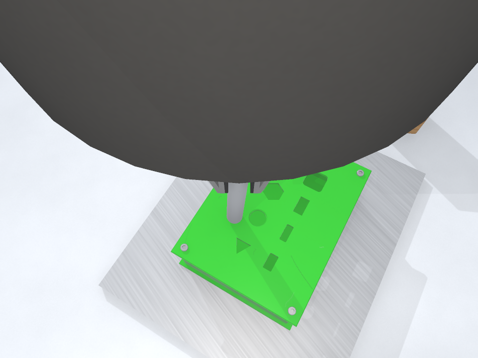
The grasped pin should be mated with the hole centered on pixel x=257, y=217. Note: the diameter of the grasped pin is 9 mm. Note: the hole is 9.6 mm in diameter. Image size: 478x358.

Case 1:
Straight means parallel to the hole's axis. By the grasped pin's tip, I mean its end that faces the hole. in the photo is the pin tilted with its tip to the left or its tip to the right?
left
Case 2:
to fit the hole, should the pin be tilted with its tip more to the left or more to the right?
right
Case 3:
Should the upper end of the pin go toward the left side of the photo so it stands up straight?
Yes
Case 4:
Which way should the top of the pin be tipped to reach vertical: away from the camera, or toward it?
away
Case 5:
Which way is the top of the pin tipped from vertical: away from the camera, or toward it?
toward
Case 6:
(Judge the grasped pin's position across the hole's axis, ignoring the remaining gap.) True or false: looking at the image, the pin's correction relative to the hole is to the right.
True
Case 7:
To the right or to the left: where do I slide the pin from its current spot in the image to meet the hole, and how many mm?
To the right, 13.3 mm
